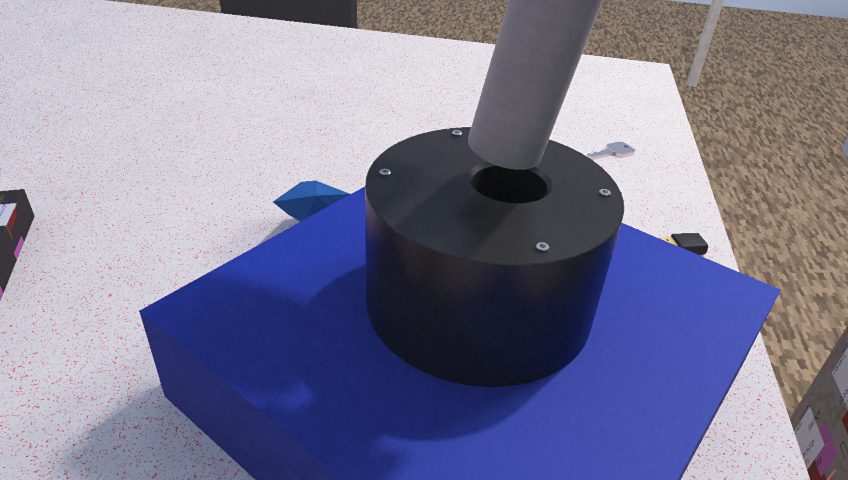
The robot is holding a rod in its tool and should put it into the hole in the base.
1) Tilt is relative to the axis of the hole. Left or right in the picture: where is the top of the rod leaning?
Right

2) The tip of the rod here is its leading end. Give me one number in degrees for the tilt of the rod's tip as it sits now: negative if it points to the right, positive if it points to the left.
+10°

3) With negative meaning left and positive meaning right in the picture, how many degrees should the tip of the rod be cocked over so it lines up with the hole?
10°

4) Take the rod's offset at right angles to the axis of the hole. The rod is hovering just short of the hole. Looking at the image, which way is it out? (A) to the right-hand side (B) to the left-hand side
B

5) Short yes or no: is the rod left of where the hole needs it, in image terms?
Yes

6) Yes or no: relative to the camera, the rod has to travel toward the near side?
No
